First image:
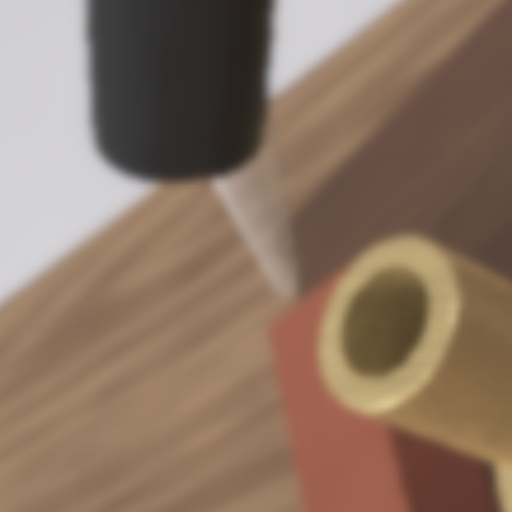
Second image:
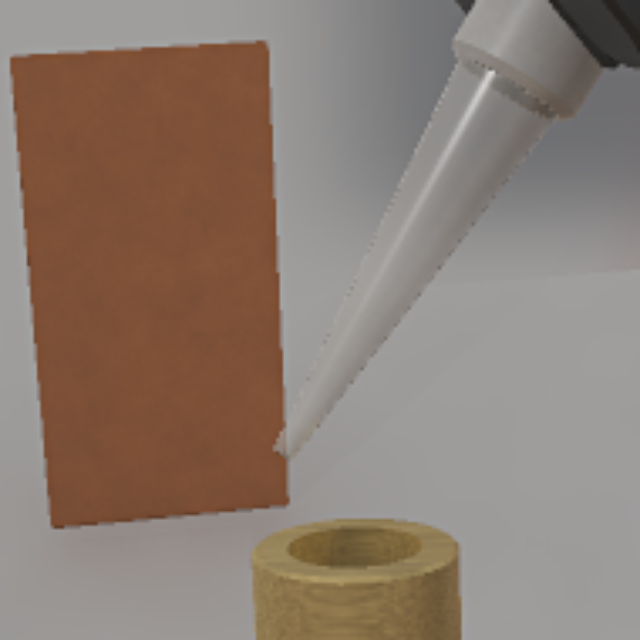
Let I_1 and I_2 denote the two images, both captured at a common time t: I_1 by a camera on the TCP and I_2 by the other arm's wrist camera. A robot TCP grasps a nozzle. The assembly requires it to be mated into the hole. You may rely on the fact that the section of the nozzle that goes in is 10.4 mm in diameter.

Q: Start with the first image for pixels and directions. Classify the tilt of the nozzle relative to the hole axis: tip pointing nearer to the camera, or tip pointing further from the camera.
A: Further
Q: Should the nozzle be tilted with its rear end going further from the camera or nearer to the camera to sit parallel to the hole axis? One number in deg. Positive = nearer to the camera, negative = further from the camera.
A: -26
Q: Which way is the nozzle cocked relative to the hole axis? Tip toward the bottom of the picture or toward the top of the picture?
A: Down
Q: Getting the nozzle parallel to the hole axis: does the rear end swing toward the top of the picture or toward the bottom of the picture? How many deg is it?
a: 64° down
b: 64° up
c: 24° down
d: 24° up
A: c
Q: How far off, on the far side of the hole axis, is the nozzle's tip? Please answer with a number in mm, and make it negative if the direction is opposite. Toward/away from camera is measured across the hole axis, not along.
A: 7.2
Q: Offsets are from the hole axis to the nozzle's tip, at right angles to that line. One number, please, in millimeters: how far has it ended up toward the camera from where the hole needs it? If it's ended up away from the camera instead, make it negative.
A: -7.2 mm
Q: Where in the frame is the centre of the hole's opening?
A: [383, 321]
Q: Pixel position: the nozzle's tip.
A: [286, 287]
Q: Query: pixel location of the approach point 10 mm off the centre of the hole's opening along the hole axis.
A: [319, 292]
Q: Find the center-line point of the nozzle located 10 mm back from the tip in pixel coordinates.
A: [269, 236]
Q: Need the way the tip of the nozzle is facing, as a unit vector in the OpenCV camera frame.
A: [0.25, 0.68, 0.69]
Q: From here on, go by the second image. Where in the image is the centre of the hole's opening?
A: [355, 546]
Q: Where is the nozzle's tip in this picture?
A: [282, 454]
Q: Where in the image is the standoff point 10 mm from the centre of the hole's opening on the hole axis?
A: [351, 444]
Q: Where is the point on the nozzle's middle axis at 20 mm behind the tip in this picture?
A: [394, 273]
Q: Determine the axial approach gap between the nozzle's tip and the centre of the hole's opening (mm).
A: 8.5
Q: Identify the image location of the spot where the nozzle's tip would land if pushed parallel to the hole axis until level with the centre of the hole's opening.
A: [286, 539]
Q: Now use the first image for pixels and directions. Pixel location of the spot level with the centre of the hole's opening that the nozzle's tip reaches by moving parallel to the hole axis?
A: [340, 311]
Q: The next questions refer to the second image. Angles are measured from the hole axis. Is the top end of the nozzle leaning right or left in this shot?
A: Right.
